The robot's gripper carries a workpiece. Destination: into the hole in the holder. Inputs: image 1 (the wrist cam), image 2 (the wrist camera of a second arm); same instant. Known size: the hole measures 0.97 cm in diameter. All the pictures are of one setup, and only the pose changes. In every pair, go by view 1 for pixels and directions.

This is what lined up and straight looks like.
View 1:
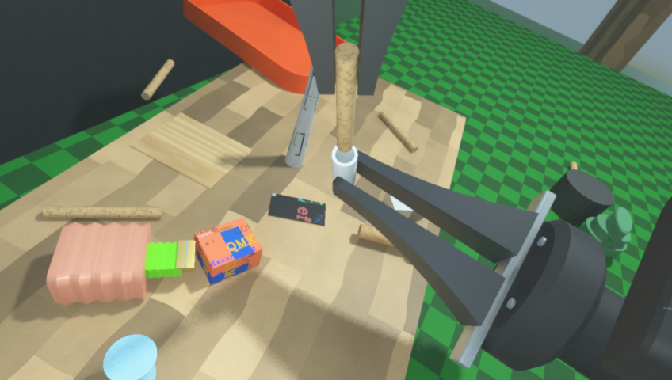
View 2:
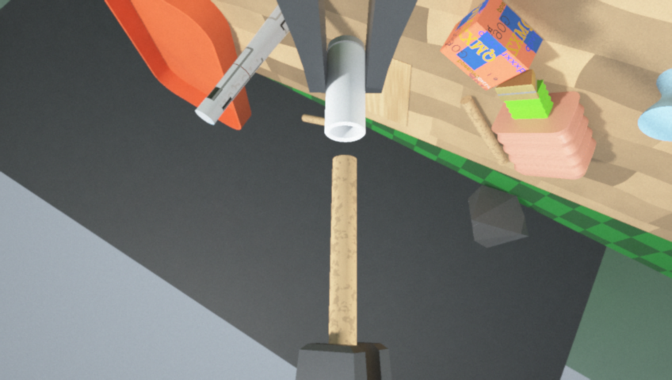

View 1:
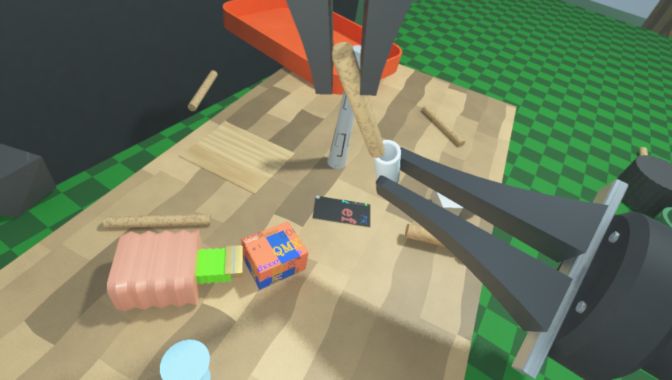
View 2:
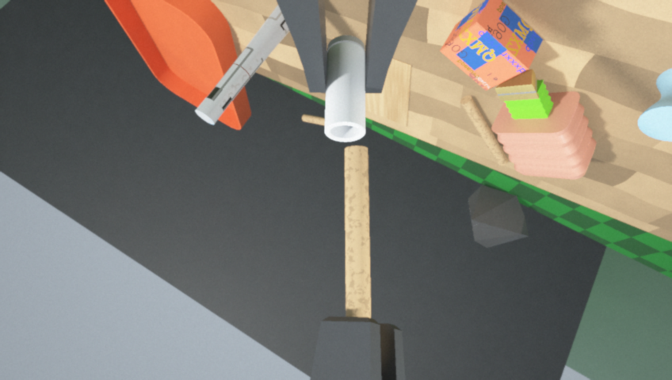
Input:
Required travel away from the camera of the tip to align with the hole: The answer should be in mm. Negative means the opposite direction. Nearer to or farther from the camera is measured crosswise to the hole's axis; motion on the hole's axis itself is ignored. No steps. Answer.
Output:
1.4

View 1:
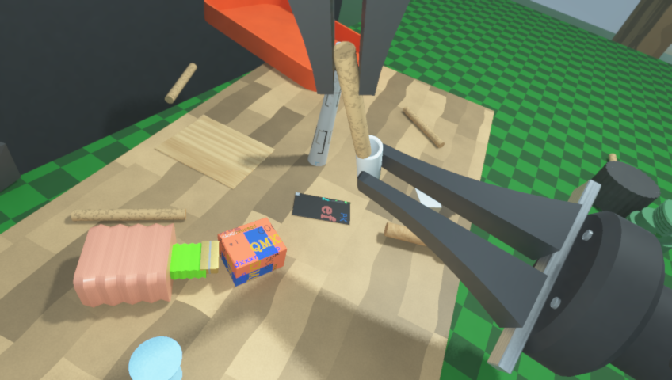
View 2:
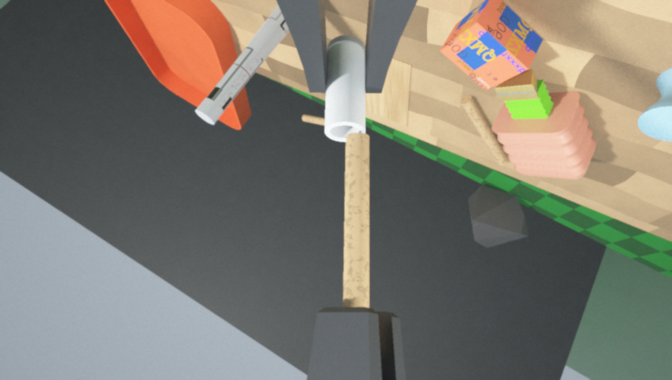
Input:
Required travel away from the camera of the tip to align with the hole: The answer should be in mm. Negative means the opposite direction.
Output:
3.1

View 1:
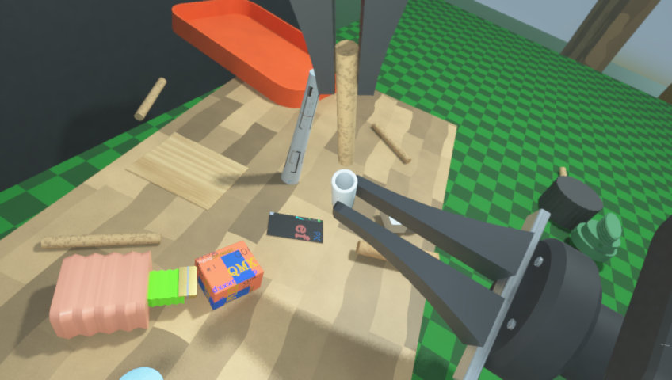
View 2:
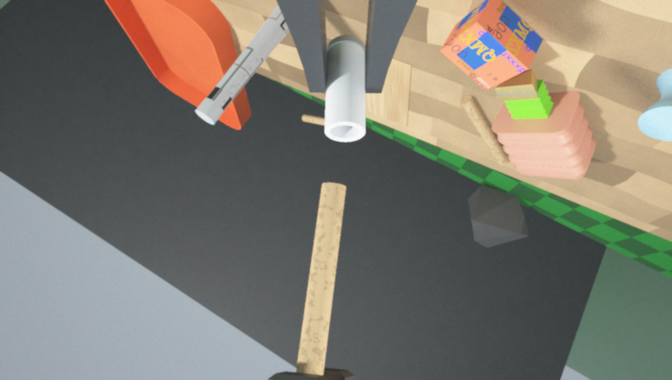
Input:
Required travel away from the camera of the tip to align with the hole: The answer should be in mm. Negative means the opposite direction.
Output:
-3.6

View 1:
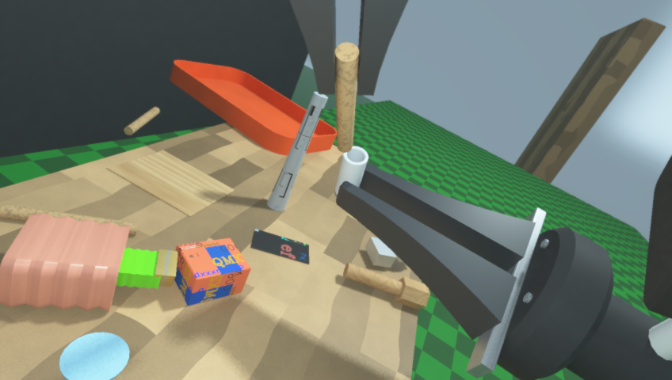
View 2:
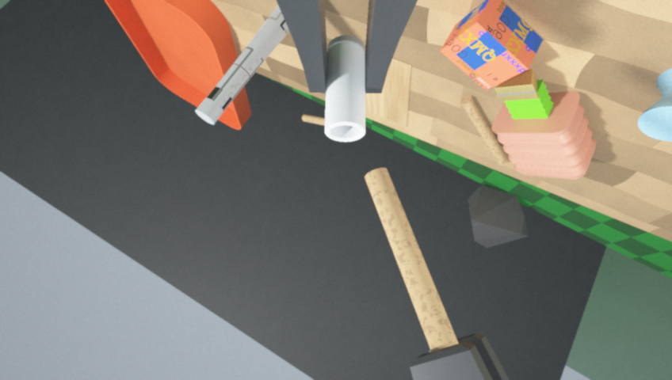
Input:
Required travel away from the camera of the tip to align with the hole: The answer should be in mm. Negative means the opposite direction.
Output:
8.1
